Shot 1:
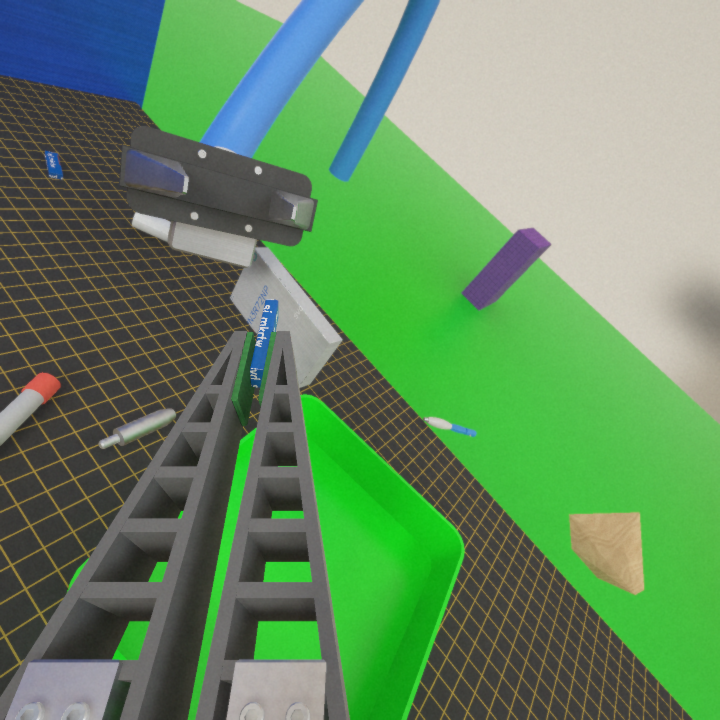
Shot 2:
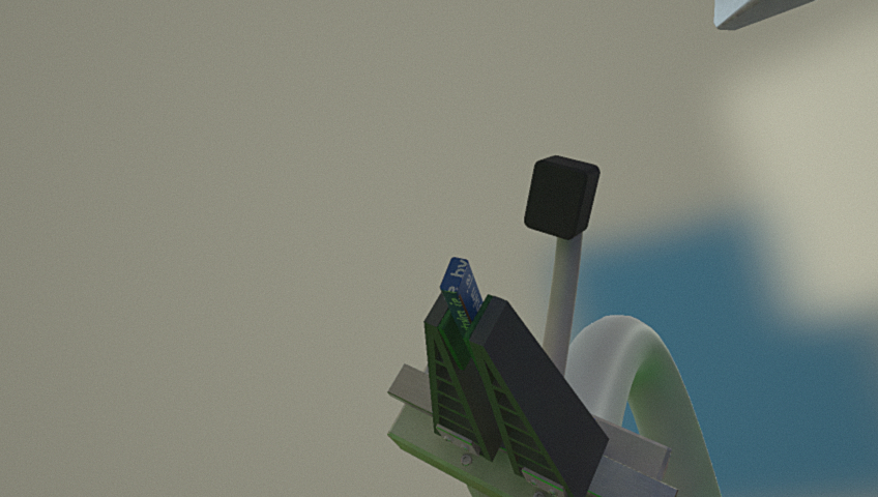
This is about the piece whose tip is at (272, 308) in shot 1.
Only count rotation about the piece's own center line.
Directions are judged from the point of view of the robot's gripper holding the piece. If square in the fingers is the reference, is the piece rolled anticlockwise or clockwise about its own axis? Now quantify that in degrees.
clockwise, 9°
